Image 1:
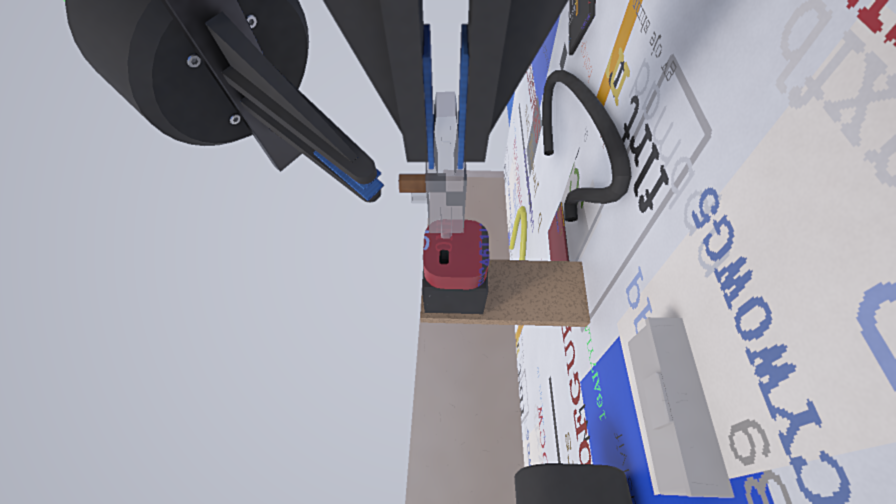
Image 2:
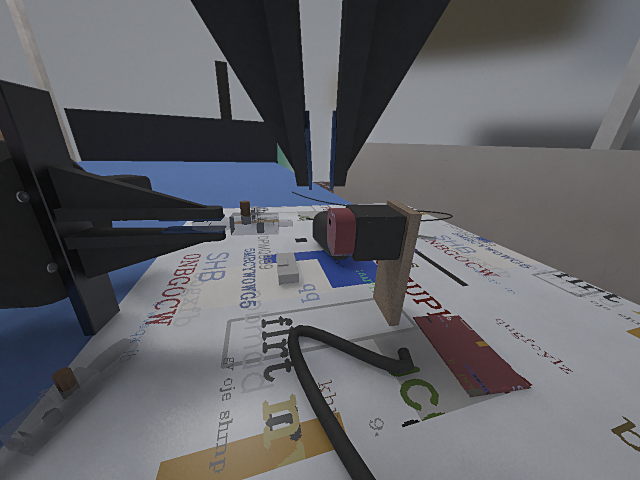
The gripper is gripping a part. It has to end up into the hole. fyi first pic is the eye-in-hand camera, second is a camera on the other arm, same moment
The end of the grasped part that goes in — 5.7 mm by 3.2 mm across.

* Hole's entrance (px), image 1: (444, 257)
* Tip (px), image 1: (446, 231)
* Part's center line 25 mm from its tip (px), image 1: (446, 183)
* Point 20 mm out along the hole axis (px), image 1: (443, 229)
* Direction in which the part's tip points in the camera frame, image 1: [0.00, 0.47, 0.88]
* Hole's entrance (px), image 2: (329, 222)
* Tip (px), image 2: (292, 222)
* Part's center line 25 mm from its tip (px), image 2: (247, 223)
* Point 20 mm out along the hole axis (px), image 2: (295, 222)
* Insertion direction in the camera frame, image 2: [0.99, -0.02, 0.15]
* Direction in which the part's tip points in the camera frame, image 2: [0.99, -0.02, 0.15]
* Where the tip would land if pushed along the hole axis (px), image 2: (329, 222)
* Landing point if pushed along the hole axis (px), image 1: (446, 261)
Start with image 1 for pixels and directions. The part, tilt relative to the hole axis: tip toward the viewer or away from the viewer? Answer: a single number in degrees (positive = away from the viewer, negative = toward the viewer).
0.0
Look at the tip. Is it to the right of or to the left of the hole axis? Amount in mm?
0.7 mm right
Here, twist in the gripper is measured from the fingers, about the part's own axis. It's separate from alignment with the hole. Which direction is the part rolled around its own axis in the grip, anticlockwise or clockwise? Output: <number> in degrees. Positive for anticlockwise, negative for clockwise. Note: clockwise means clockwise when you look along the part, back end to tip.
1.0
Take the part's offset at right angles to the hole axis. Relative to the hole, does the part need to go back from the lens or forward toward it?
Back from the lens, 1.8 mm.
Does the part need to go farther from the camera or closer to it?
Farther from the camera, by 1.8 mm.
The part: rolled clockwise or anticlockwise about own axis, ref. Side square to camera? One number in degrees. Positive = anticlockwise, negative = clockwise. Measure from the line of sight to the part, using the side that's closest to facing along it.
0.8
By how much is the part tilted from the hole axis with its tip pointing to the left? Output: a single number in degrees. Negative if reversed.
0.0
